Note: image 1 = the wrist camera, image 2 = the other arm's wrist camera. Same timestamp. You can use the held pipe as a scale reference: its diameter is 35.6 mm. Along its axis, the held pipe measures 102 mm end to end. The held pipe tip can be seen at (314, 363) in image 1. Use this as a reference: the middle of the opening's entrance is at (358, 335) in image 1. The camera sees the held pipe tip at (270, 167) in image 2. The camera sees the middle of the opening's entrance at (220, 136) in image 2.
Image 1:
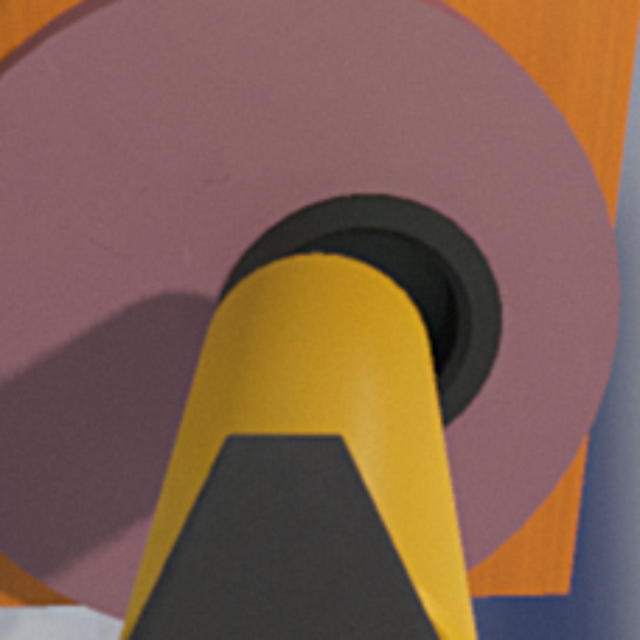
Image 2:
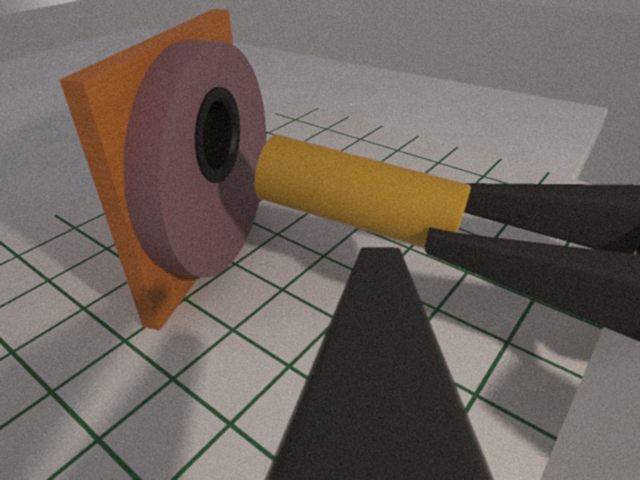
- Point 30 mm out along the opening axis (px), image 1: (379, 408)
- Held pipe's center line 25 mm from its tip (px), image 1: (311, 421)
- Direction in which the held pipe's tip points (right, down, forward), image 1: [0.15, -0.41, 0.90]
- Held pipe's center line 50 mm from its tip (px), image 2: (358, 192)
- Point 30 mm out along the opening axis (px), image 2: (272, 141)
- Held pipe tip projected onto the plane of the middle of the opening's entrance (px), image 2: (216, 160)
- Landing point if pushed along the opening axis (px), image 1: (299, 292)
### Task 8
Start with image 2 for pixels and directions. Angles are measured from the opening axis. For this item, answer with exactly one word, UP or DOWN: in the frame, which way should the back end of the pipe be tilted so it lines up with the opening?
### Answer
UP
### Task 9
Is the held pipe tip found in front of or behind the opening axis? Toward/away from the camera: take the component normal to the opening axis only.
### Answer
In front
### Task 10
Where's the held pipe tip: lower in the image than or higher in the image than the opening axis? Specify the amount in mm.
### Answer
Lower, 13.6 mm
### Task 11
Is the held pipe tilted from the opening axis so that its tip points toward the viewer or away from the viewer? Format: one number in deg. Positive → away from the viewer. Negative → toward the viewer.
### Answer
1.7
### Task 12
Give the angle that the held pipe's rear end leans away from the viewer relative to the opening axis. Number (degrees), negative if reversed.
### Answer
-1.7
